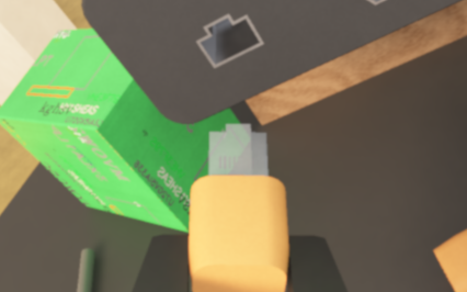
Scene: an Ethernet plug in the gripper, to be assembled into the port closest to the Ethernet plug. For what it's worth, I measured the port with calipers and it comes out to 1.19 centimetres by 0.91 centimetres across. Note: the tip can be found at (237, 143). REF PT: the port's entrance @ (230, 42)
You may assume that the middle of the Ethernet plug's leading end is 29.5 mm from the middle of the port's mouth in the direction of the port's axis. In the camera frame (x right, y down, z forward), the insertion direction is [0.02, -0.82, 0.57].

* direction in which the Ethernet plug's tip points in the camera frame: [0.01, -0.84, 0.54]
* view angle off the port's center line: 34°
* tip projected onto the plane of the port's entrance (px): (237, 56)
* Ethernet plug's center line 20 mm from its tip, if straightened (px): (237, 214)
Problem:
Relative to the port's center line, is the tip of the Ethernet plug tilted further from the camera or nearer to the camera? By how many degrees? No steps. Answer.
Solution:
2° nearer
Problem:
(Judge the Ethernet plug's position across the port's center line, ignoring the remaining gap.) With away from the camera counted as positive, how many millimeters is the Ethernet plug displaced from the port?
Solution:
3.8 mm
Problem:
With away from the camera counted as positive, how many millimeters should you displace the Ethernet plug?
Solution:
-3.8 mm
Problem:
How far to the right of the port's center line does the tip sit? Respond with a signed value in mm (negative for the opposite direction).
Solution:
1.7
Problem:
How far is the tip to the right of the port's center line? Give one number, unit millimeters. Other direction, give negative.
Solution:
1.7
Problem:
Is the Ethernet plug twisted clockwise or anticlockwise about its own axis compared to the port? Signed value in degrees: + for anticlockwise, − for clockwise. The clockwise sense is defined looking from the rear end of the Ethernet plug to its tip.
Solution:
-31
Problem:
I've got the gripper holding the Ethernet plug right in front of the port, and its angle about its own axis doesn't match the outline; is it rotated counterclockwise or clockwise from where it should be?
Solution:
It's rotated 31° clockwise from where it should be.
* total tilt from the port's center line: 2°
